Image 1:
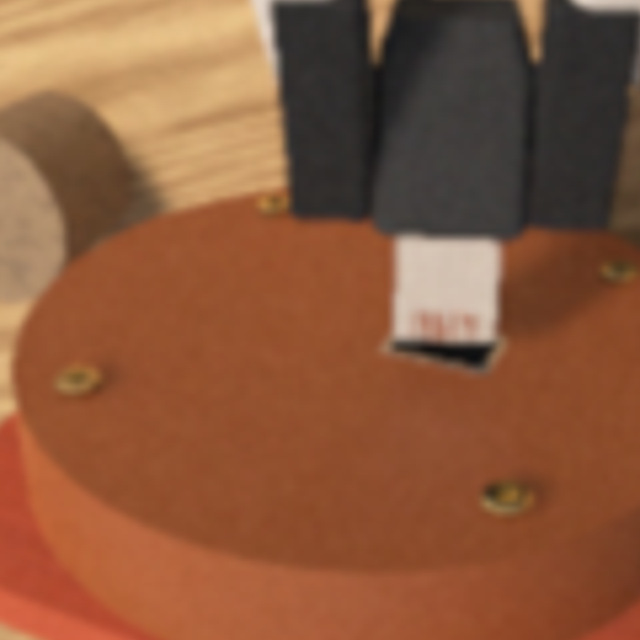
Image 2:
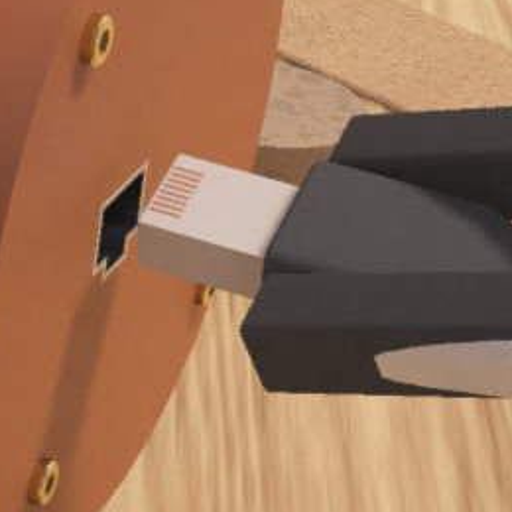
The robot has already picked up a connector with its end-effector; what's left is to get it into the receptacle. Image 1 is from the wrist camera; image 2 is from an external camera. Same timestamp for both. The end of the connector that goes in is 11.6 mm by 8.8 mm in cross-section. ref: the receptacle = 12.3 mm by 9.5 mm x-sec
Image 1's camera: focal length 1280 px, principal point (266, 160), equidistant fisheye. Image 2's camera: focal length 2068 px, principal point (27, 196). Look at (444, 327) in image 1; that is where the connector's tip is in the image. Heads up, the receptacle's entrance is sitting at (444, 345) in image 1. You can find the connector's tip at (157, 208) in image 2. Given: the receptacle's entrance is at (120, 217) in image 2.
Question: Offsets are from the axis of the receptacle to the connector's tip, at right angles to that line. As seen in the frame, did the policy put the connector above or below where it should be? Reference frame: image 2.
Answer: Above
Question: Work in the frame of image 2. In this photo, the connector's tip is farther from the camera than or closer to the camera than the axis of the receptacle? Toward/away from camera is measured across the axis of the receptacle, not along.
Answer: Closer
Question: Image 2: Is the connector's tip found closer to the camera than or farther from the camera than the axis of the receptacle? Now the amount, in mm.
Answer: Closer, 2.0 mm
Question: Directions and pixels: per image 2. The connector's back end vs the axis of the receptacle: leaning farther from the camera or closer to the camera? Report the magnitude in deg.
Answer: 0 deg
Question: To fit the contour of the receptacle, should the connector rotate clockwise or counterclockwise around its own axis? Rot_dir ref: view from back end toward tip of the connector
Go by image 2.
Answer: Clockwise
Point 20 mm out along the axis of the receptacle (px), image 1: (451, 199)
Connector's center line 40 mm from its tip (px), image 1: (456, 5)
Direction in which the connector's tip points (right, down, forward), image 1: [0.02, 0.91, 0.40]
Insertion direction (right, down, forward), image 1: [0.02, 0.91, 0.40]
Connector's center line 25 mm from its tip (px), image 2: (377, 272)
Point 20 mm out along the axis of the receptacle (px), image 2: (291, 267)
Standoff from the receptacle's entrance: 4.3 mm
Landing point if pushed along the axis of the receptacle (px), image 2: (120, 198)
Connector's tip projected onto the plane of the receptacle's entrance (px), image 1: (442, 357)
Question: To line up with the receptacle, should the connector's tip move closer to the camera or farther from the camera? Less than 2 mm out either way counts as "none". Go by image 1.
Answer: Farther
